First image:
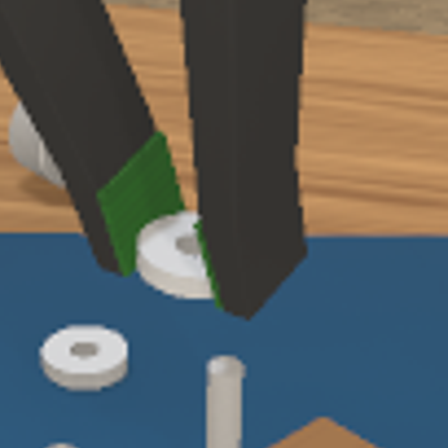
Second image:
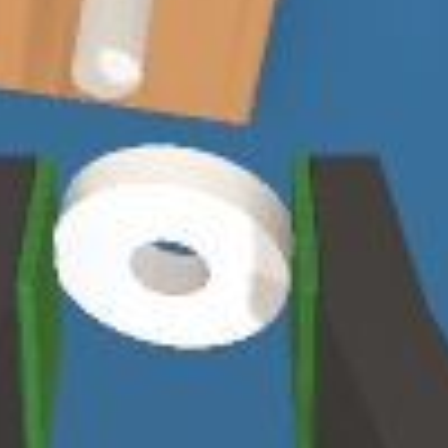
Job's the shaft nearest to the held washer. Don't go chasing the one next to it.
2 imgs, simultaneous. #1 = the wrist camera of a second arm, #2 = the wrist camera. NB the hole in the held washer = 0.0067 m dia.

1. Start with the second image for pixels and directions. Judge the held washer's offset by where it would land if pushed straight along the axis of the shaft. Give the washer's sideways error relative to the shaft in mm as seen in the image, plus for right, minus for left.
+8 mm
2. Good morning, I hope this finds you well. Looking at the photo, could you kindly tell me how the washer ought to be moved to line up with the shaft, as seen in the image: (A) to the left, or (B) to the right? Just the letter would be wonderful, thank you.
A
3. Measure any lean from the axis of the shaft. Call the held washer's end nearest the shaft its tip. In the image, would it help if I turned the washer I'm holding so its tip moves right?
No
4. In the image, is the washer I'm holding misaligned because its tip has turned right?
Yes
